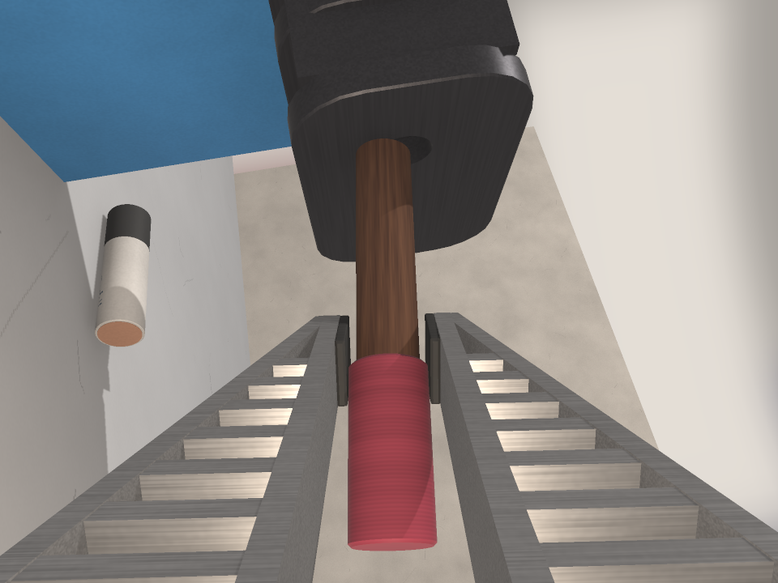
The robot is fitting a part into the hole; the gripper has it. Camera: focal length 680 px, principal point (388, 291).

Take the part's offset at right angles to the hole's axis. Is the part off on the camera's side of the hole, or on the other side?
the camera's side
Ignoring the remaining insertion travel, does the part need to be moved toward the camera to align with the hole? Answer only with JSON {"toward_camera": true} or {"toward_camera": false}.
{"toward_camera": false}
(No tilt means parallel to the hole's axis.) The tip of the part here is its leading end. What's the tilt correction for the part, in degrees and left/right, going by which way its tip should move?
8° left
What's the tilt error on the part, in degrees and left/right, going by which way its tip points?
8° right
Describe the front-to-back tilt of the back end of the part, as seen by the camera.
Leaning toward the camera
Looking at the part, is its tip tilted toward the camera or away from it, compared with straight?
away
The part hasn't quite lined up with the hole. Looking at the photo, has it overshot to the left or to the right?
It has overshot to the left.
